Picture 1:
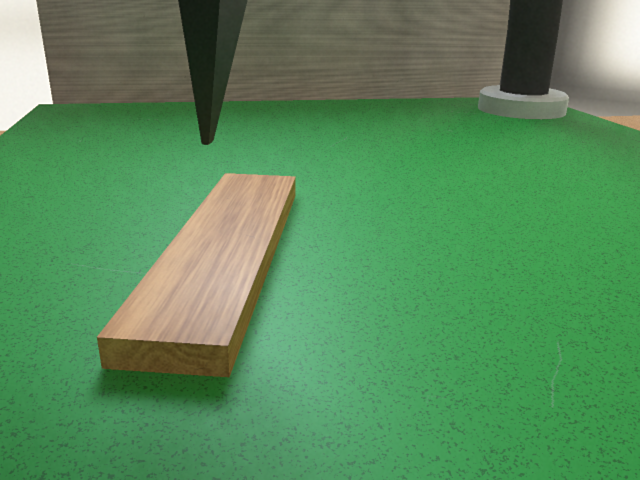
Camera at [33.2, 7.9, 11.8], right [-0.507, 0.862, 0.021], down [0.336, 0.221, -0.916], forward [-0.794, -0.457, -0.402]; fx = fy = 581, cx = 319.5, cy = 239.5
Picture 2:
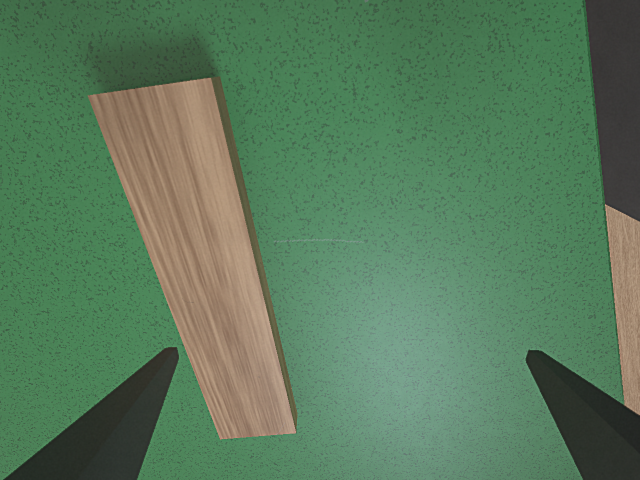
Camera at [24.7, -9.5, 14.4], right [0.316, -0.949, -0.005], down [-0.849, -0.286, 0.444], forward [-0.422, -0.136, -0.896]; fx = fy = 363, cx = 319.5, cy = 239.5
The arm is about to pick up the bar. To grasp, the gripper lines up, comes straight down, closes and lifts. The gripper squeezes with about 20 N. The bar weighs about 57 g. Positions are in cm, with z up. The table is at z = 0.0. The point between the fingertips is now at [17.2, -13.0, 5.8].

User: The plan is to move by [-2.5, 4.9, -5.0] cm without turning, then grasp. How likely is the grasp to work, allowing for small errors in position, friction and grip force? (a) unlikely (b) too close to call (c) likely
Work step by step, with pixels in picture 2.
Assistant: Open fingertips: [100, 284] and [343, 286]
Their height above the table: 0.7 cm
Way in: clear.
The fingers overlap it by 0.5 cm from their tips.
Width at the pads: 4.3 cm
Once gripped, the pads press on it about 5° from head-on.
Weight: about 57 g
Center of mass: [220, 296], 0.7 cm horizontally from the middle of where it's gripped
The pads can hold that.
Answer: c
